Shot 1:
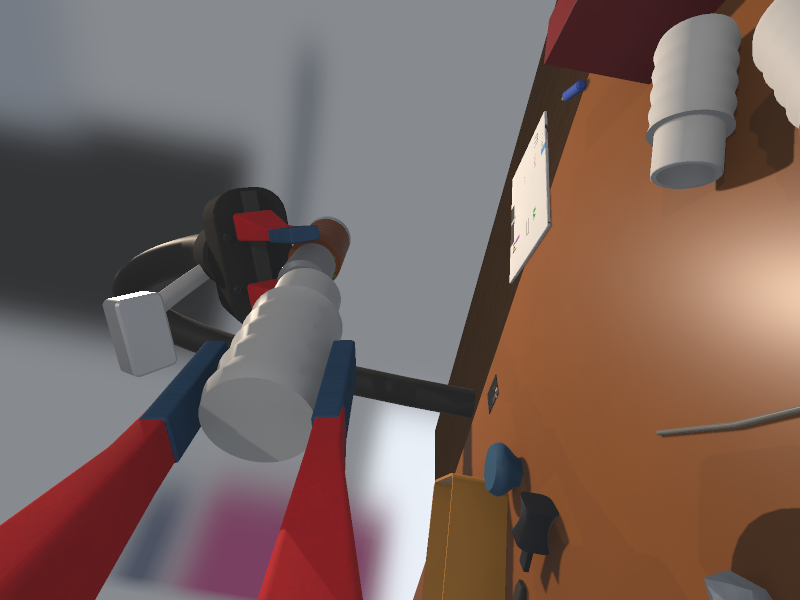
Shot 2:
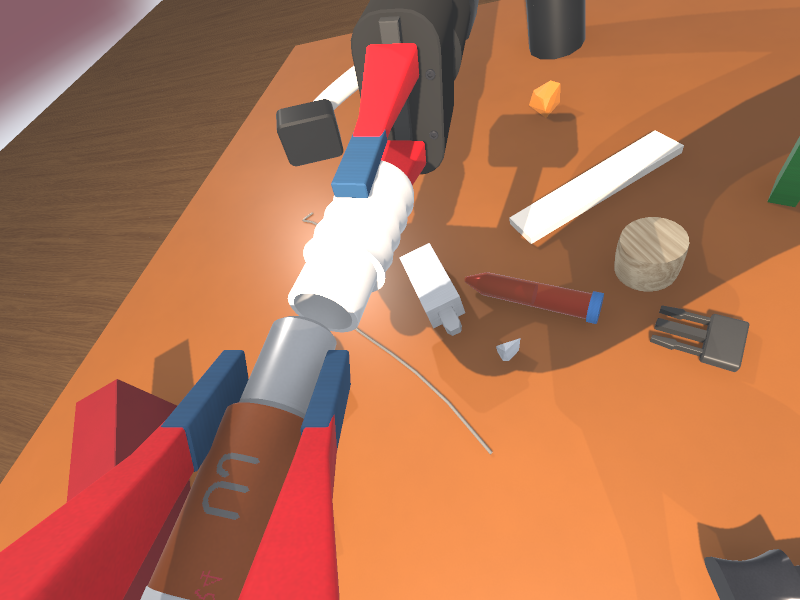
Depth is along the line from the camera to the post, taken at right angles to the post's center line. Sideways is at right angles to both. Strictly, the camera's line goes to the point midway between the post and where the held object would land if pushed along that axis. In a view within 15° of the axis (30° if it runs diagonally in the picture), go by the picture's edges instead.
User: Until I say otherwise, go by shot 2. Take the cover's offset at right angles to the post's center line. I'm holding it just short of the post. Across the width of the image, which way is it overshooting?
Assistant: To the right.
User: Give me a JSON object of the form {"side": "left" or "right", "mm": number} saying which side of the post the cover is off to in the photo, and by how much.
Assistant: {"side": "right", "mm": 3.2}
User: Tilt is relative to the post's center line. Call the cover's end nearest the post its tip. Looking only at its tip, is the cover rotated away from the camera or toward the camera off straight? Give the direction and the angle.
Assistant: Away from the camera, 3°
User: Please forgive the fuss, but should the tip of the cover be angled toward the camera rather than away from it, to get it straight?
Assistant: Yes
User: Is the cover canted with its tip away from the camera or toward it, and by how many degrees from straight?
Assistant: Tip away from the camera, 3°
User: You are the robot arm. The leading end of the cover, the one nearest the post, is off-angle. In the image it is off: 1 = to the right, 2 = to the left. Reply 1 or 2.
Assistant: 2
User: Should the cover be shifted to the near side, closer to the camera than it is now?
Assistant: Yes
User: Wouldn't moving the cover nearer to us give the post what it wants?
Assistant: Yes
